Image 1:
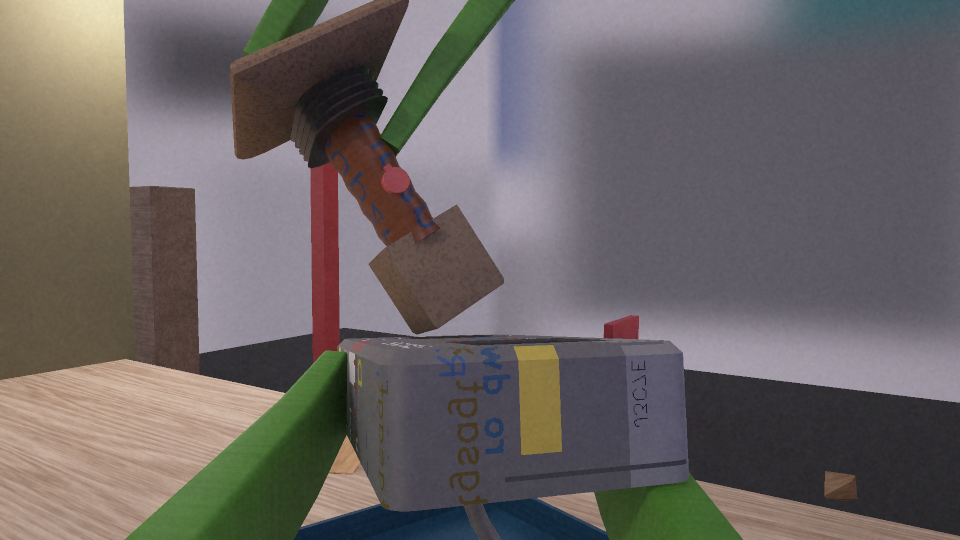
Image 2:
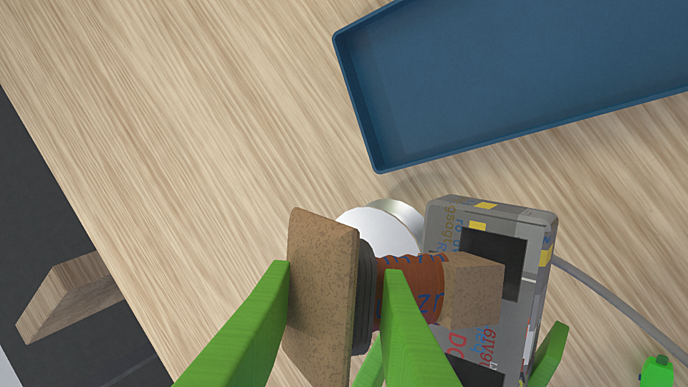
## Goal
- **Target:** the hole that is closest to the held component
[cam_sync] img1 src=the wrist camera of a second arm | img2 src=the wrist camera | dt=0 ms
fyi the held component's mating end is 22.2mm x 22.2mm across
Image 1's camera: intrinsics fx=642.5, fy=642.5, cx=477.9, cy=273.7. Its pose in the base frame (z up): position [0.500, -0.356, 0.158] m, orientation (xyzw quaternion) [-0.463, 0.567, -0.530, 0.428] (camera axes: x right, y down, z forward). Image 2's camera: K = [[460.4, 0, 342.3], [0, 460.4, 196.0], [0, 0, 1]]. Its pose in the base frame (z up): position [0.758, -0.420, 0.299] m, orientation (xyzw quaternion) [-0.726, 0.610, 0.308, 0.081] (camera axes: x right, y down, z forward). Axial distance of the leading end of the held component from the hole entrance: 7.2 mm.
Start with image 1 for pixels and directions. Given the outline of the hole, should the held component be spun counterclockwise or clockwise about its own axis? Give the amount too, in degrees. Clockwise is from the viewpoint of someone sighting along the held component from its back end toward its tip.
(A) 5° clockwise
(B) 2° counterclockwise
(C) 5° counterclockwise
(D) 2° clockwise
A
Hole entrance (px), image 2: [489, 263]
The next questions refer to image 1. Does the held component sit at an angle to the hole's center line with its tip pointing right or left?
Right
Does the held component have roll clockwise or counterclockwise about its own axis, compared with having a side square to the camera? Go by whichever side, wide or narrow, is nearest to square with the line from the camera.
Counterclockwise
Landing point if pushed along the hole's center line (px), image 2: [486, 280]
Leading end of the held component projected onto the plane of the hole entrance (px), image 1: [459, 337]
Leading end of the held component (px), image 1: [458, 309]
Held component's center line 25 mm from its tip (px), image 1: [407, 230]
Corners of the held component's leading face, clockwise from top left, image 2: [465, 253], [505, 265], [499, 321], [460, 303]
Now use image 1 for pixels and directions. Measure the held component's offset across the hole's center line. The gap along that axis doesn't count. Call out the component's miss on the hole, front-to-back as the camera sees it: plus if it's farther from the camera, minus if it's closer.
-7 mm
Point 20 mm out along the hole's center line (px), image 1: [451, 264]
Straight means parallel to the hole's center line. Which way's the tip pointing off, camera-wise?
Away from the camera.
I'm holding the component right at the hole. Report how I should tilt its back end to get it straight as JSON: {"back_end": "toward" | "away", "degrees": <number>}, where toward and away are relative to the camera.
{"back_end": "away", "degrees": 6}
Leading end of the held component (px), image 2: [481, 285]
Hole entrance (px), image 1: [453, 336]
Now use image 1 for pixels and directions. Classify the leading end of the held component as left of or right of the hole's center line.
Right
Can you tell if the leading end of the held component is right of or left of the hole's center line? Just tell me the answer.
Right
